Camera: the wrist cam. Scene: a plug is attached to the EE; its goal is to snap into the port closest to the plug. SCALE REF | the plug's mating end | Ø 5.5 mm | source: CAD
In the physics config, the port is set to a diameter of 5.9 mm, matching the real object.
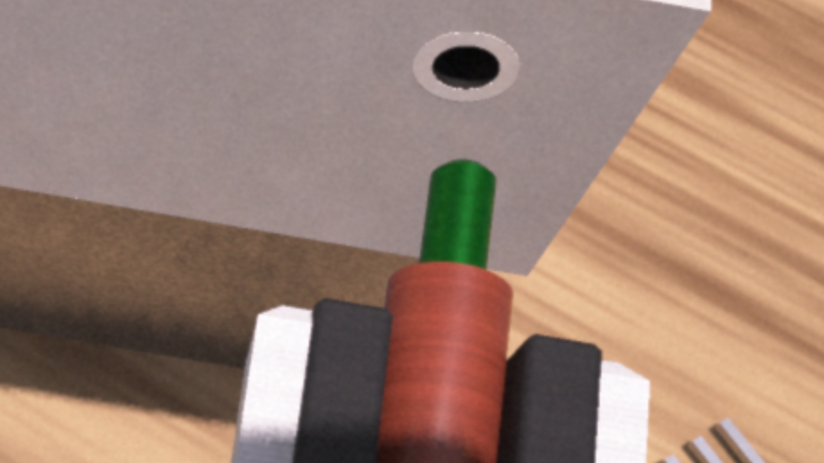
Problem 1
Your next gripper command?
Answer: Swing the plug's tail end 3.6° toward the camera, pivoting on its tip. Move the plug 1 mm left and 1 mm away from the camera. Then slide it straight in.
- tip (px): (464,171)
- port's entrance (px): (465,67)
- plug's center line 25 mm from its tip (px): (429,455)
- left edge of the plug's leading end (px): (441,169)
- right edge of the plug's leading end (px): (487,172)
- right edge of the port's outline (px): (500,68)
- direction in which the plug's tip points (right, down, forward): [0.16, -0.94, 0.29]
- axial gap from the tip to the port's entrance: 11 mm
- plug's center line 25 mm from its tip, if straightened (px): (440,449)
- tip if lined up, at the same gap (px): (456,178)
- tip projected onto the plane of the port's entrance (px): (473,59)
